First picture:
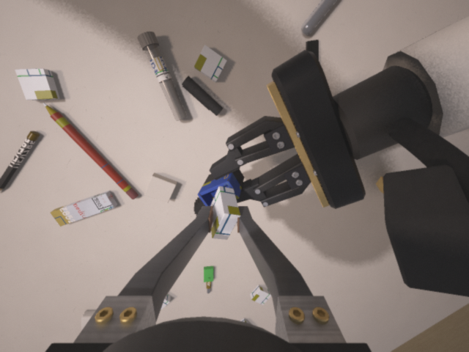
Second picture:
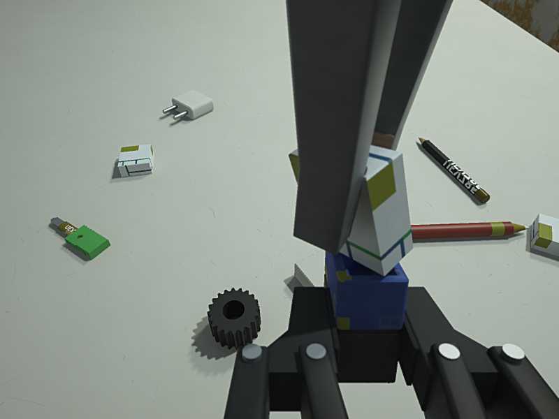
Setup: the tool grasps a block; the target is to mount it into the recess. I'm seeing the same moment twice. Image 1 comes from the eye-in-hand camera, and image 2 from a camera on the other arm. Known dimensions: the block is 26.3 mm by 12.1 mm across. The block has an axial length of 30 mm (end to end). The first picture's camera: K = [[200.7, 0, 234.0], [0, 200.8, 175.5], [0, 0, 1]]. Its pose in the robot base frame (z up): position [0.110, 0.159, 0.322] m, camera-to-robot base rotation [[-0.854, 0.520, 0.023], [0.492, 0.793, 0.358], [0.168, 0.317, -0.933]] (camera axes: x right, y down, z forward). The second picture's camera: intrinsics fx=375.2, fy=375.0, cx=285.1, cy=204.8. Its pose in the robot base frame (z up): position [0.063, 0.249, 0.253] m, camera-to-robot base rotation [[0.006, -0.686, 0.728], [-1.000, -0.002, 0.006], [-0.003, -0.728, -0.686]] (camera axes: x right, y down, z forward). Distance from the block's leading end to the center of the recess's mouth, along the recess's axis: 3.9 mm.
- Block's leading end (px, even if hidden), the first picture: (220, 199)
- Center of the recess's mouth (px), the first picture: (217, 196)
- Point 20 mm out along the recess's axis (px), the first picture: (211, 211)
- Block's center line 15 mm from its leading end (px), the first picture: (223, 212)
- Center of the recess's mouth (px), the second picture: (362, 250)
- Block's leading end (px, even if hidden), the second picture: (360, 243)
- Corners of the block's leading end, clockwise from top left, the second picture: (316, 238), (341, 218), (410, 249), (384, 275)
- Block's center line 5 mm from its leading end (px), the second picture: (357, 230)
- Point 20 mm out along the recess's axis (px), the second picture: (367, 186)
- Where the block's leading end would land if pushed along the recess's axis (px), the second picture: (359, 256)
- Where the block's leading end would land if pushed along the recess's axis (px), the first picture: (221, 196)
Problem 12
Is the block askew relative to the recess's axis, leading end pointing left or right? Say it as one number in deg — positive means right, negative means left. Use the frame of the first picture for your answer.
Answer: -21
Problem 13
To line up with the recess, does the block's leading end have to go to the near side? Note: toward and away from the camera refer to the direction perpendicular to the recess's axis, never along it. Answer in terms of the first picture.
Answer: No
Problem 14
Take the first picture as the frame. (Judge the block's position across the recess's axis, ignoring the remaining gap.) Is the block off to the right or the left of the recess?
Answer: It's off to the right.
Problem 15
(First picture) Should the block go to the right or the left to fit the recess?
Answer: It should go to the left.
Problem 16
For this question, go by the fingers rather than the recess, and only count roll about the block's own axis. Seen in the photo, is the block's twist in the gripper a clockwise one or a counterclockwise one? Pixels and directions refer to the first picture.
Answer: It's a clockwise twist.
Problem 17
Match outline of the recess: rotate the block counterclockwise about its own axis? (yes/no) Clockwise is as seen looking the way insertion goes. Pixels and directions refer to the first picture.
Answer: No
